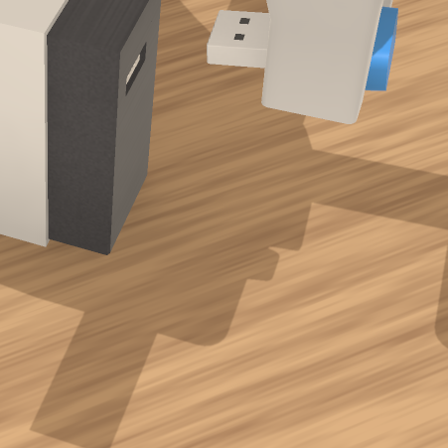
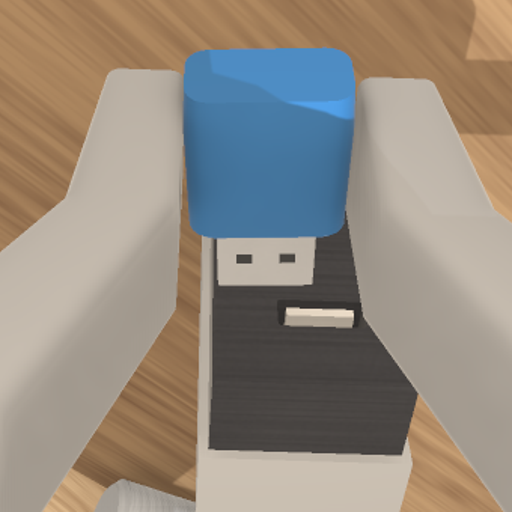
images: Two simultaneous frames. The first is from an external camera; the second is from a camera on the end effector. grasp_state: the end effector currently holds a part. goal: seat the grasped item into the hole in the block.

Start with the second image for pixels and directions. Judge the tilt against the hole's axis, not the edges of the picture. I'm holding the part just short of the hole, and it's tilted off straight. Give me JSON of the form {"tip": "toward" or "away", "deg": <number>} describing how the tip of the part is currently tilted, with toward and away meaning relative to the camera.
{"tip": "away", "deg": 8}
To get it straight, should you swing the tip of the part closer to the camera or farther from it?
closer
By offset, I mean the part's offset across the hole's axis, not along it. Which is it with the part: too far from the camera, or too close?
Too close to the camera, 6.1 mm.
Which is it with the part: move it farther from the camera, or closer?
Move it farther from the camera, 6.1 mm.
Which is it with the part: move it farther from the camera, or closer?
Move it farther from the camera, 6.1 mm.
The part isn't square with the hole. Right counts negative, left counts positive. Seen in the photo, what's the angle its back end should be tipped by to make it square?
-2°
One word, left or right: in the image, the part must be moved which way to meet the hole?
right
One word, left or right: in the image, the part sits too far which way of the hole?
left
